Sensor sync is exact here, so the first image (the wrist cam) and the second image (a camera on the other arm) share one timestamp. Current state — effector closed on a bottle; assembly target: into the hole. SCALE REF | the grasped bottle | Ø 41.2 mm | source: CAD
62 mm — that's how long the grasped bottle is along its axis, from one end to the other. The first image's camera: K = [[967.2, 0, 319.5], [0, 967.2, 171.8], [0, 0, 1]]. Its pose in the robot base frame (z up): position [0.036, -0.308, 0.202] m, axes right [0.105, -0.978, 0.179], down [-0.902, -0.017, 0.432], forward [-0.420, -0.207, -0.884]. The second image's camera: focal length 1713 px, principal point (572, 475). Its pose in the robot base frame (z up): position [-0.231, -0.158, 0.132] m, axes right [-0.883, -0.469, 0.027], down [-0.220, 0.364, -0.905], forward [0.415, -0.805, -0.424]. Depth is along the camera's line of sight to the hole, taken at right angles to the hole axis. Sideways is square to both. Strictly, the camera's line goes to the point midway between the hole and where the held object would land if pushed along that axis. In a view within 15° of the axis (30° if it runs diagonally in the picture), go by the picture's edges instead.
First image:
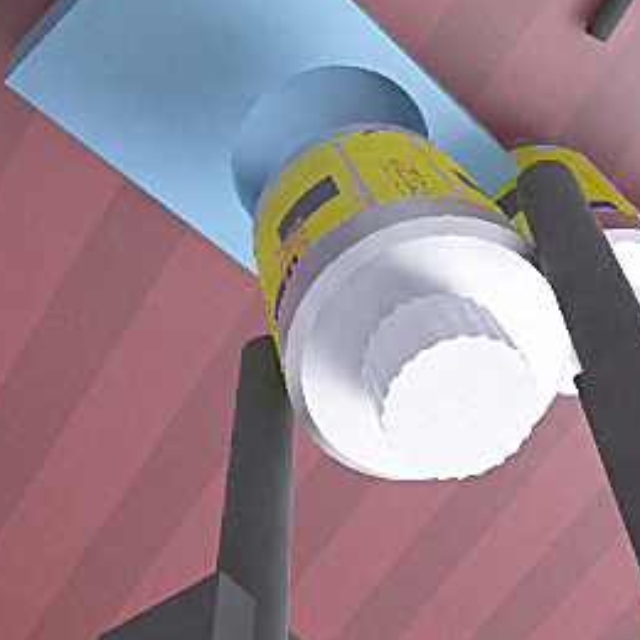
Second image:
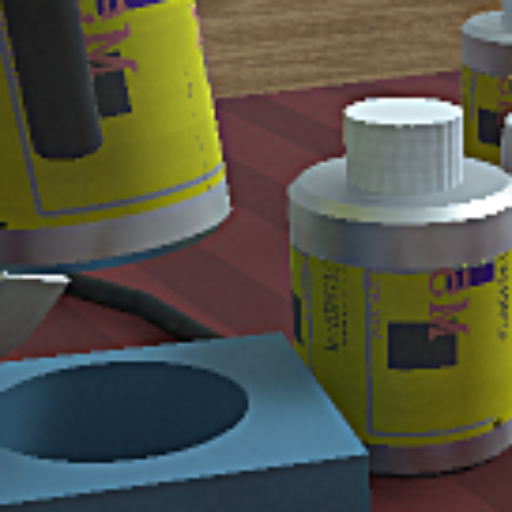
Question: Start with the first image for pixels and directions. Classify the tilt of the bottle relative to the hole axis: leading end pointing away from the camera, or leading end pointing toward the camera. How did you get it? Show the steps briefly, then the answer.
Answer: Leading end at (361, 226)
50 mm back along its center line: (435, 361)
If it were straight, that would be at (439, 399)
The difference has a component of 34.1 px toward the camera
At about 5.56 px/mm, that's 34.1 / 5.56 = 6.1 mm
Its rear end leans asin(6.1 / 50) = 7° that way, so its leading end points away from the camera
Answer: Away
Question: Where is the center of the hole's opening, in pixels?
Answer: (332, 160)
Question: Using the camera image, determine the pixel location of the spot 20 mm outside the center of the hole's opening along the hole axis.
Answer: (352, 204)
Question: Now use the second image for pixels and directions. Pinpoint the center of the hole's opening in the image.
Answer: (116, 408)
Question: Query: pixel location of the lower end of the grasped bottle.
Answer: (100, 239)
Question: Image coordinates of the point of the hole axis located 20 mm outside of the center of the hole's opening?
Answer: (105, 292)
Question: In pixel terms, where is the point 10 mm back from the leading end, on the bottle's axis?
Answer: (87, 176)
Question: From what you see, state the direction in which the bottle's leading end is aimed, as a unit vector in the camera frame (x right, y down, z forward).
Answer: [0.10, 0.91, 0.39]
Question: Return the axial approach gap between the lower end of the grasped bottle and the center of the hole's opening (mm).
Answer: 28.7
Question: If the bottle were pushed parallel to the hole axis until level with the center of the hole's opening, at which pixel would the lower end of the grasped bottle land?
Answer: (116, 408)
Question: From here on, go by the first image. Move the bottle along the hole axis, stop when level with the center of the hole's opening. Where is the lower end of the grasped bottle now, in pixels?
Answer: (332, 161)
